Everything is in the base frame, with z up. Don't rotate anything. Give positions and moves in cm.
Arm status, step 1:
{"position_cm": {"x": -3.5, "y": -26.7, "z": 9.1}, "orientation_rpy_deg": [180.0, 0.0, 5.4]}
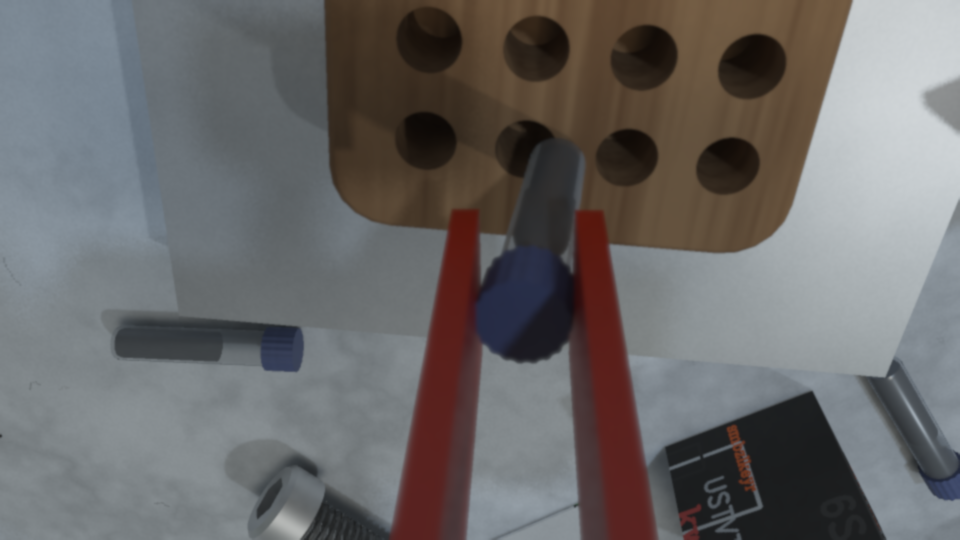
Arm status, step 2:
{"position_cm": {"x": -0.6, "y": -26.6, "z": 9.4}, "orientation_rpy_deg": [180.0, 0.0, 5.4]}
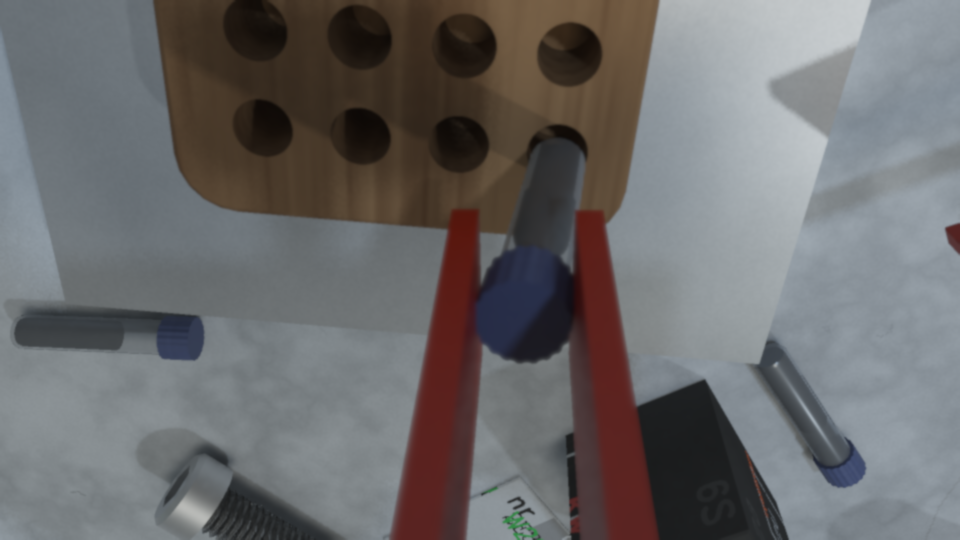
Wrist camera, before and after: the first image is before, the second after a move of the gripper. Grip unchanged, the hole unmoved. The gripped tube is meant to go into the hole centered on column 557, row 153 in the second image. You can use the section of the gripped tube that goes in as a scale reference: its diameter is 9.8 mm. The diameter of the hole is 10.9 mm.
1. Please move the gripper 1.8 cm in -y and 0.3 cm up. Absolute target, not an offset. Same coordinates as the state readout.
{"x": -0.6, "y": -28.4, "z": 9.7}
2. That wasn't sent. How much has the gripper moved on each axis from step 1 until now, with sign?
{"x": 2.9, "y": 0.1, "z": 0.3}
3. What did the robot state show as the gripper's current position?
{"x": -0.6, "y": -26.6, "z": 9.4}
